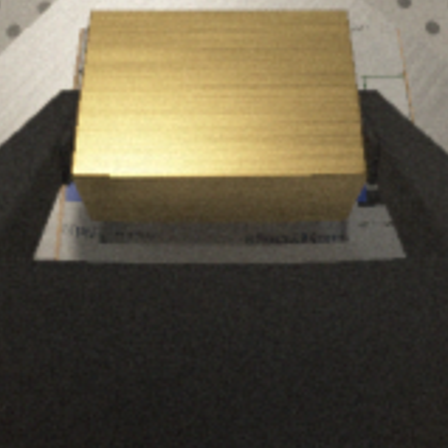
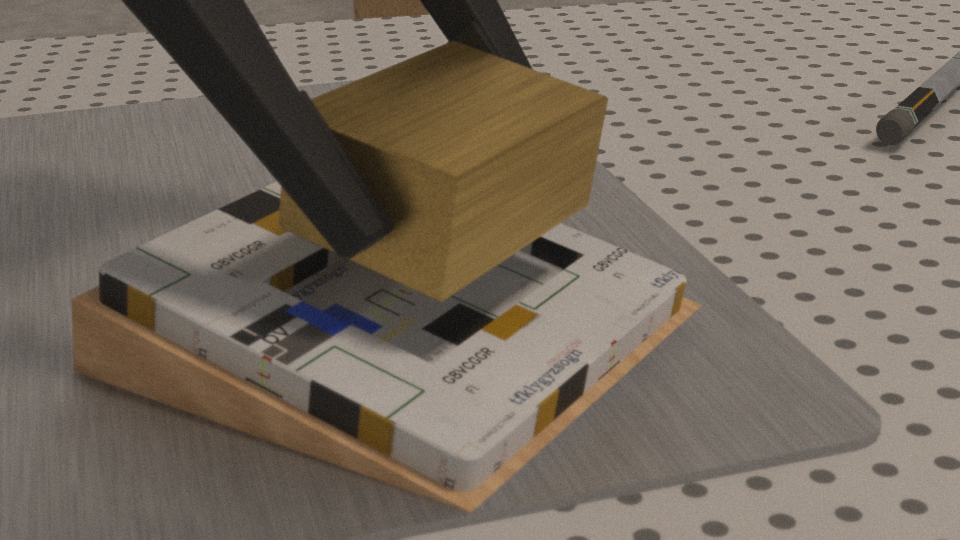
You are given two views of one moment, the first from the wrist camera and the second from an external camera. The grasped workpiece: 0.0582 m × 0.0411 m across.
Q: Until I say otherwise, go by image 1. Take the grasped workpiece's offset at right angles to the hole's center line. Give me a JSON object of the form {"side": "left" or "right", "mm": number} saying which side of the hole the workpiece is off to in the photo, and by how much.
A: {"side": "left", "mm": 1}
